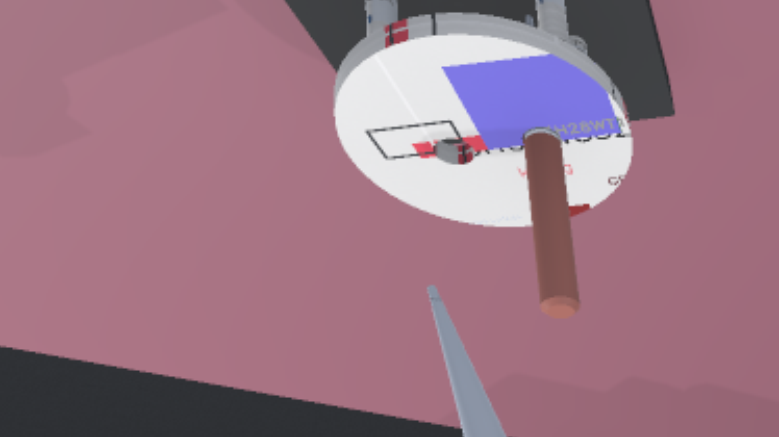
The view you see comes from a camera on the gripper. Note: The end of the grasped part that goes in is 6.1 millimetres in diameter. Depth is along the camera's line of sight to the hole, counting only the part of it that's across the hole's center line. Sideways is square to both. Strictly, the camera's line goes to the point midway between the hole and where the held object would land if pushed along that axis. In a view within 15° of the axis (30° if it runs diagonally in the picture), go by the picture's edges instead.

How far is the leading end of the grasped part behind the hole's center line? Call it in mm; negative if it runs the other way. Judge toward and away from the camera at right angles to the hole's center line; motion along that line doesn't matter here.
-11
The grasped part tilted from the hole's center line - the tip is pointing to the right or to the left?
Left
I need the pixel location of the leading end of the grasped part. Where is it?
(431, 287)
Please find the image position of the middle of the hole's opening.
(454, 151)
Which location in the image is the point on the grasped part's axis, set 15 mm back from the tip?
(460, 368)
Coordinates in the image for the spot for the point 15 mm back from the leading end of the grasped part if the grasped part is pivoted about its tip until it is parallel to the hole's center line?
(436, 371)
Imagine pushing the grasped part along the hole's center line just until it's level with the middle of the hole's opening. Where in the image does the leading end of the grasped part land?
(420, 104)
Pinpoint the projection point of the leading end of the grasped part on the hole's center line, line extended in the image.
(466, 324)
